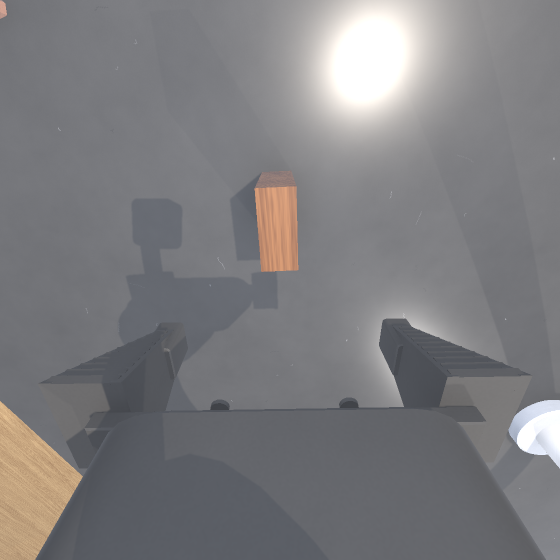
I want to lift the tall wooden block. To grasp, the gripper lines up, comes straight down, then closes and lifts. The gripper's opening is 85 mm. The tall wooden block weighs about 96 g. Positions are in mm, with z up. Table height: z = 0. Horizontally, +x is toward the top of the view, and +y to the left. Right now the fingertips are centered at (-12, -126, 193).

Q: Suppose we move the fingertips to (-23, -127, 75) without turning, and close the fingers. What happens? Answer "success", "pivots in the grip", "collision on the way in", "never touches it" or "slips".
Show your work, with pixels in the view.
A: Open fingertips: (229, 260) and (335, 258)
Their height above the table: 75 mm
Way in: clear.
The fingers overlap it by 21 mm from their tips.
Width at the pads: 27 mm
Once gripped, the pads press on it head-on.
Weight: about 96 g
Center of mass: (278, 215), 28 mm horizontally from the middle of where it's gripped
The pads can hold that.
Answer: success

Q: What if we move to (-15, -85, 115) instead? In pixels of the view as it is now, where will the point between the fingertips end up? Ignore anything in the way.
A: (220, 269)

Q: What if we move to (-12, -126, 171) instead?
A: (282, 309)
